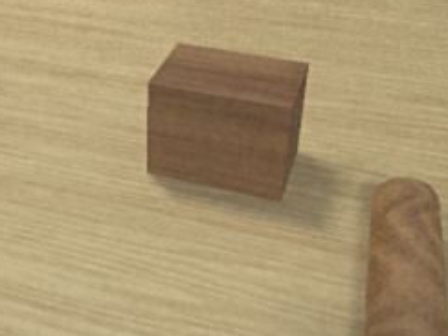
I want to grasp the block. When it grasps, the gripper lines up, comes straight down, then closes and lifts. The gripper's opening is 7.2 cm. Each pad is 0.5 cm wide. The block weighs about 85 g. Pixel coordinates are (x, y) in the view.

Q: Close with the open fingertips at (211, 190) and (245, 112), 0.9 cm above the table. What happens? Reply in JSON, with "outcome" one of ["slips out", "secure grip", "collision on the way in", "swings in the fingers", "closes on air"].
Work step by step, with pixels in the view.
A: Way in: clear.
The fingers overlap it by 4.0 cm from their tips.
Width at the pads: 4.4 cm
Once gripped, the pads press on it head-on.
Weight: about 85 g
Center of mass: (226, 118), 0.3 cm horizontally from the middle of where it's gripped
The pads can hold that.
Answer: {"outcome": "secure grip"}
